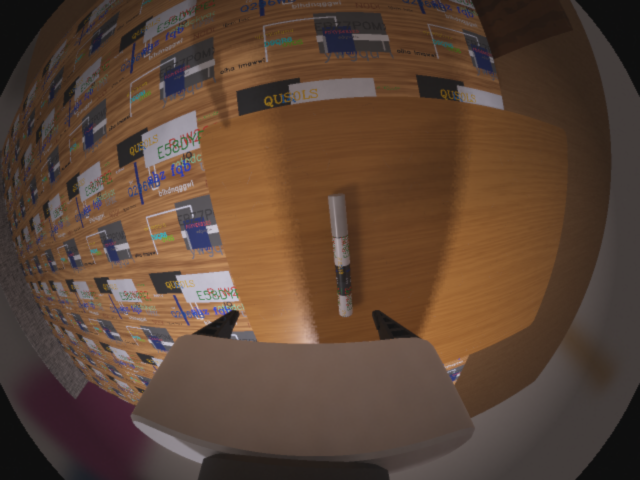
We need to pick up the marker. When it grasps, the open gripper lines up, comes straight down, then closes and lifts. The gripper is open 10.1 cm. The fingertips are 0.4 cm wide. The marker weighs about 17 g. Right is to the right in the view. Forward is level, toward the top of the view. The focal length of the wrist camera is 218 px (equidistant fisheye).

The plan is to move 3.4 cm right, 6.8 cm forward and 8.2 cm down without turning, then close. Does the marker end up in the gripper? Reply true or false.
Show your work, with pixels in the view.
Open fingertips: [290, 202] and [391, 203]
Their height above the table: 0.6 cm
Way in: clear.
The fingers overlap it by 1.0 cm from their tips.
Width at the pads: 1.5 cm
Once gripped, the pads press on it head-on.
Weight: about 17 g
Center of mass: [342, 261], 6.2 cm horizontally from the middle of where it's gripped
The pads can hold that.
Answer: true

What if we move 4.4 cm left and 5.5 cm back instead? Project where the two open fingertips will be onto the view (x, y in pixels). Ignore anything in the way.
[209, 351] and [314, 360]

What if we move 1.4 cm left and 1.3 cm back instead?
[227, 323] and [352, 326]

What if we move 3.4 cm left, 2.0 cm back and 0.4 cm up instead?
[206, 330] and [326, 337]

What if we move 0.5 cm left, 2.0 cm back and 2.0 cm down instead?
[244, 316] and [358, 316]
